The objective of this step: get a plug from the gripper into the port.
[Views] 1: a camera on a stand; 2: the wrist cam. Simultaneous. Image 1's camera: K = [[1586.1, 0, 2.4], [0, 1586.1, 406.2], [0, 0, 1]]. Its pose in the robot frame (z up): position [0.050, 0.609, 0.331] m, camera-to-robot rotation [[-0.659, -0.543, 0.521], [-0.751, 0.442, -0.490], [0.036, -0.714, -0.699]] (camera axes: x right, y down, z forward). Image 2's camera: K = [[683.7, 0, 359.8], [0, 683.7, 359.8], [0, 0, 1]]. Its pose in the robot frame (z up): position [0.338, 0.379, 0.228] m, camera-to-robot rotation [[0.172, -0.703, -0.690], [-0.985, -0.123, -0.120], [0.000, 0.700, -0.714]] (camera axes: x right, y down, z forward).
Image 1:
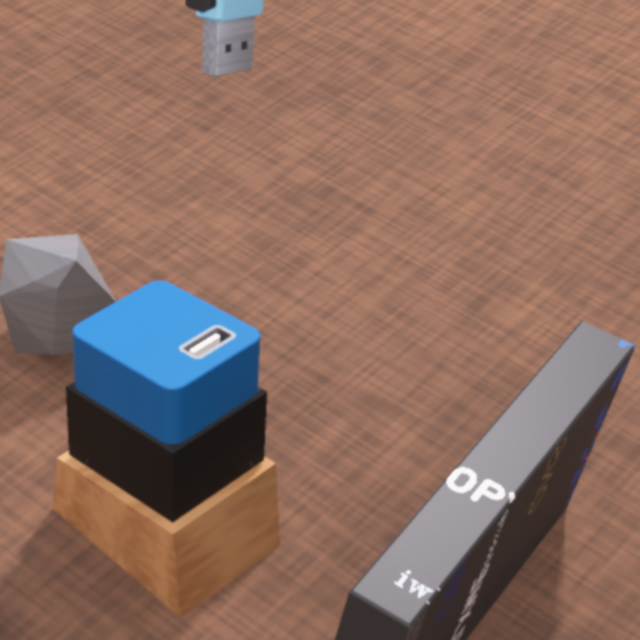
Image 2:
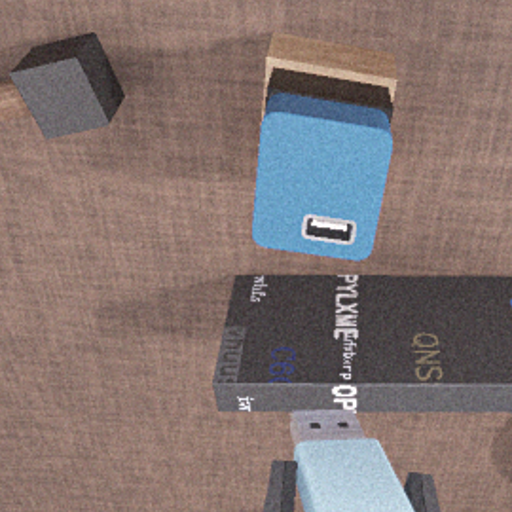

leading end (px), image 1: (227, 71)
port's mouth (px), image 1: (207, 341)
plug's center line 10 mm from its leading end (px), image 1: (229, 25)
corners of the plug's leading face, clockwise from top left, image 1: (201, 73), (237, 66), (252, 69), (216, 76)
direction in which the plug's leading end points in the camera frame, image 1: [0.01, 0.92, 0.39]
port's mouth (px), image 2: (329, 229)
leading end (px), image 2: (321, 419)
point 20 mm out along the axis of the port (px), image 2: (328, 263)
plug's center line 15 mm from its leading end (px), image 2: (339, 465)
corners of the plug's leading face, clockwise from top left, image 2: (291, 410), (352, 408), (349, 428), (289, 430)
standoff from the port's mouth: 75.1 mm
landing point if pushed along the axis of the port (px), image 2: (326, 243)
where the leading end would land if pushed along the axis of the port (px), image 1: (219, 348)
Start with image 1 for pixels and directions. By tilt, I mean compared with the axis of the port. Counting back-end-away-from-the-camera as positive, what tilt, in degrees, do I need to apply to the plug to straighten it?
-15.4 degrees
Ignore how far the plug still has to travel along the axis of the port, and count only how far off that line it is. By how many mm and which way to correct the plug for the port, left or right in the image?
3.1 mm left
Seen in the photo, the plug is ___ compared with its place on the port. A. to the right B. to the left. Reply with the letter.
A
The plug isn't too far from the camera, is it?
No, it isn't.
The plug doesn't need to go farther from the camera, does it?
Yes, it does.
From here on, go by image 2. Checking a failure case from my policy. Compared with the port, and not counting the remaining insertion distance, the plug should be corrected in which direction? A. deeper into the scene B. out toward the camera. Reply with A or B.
B
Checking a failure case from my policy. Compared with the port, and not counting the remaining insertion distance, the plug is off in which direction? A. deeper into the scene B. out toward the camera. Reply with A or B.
A
